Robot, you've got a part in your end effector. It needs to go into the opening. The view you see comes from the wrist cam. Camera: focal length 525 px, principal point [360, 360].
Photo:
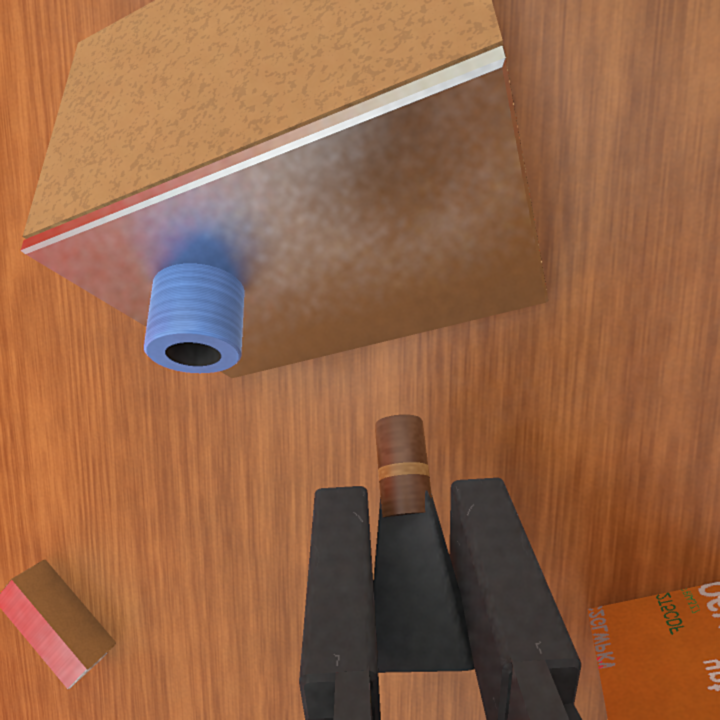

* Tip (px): [398, 421]
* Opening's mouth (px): [193, 354]
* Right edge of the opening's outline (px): [221, 354]
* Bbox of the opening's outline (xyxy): [164, 342, 221, 366]
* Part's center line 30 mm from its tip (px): [420, 645]
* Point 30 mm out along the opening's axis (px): [173, 561]
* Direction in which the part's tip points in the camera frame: [-0.06, -0.91, 0.41]
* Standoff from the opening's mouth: 11.5 mm
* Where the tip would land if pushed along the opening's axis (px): [392, 354]
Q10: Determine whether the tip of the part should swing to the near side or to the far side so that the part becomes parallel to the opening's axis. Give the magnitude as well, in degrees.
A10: Far side, 2°
